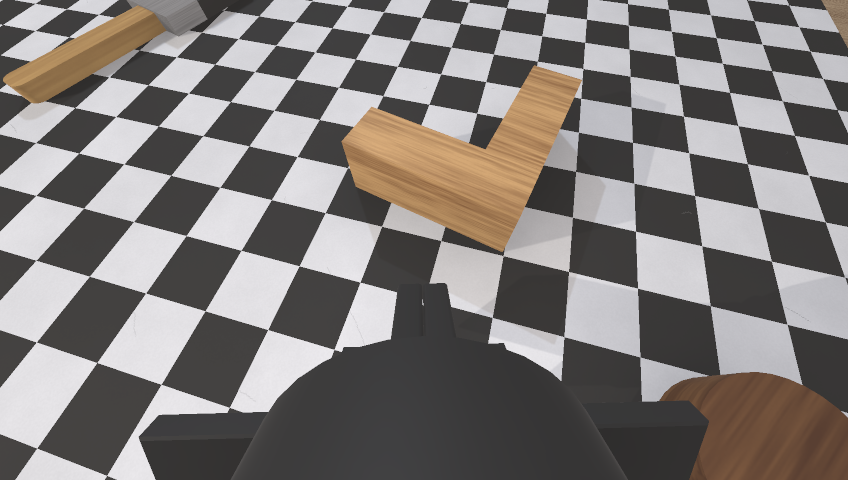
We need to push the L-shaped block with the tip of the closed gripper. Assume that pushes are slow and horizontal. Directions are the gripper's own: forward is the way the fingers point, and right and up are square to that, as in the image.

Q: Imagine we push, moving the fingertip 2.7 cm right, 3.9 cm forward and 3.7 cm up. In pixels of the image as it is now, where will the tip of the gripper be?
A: (481, 189)

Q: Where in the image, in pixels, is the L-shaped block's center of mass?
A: (478, 160)

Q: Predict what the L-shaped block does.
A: It slides, and turns counterclockwise by about 15° (seen from above).

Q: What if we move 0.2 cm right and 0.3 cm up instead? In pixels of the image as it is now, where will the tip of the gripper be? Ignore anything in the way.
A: (428, 301)
